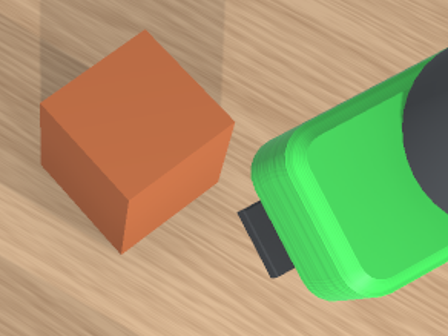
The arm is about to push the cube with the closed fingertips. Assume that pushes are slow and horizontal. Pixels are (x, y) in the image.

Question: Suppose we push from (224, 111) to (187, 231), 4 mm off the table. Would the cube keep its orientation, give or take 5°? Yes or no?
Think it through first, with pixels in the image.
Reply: In the image, it goes mostly down.
The center of mass is at (132, 144). Projected to the push's height, it's at (129, 169).
The push's line passes right of the center of mass.
Pushing down, right of the center of mass, turns it clockwise.
Answer: No
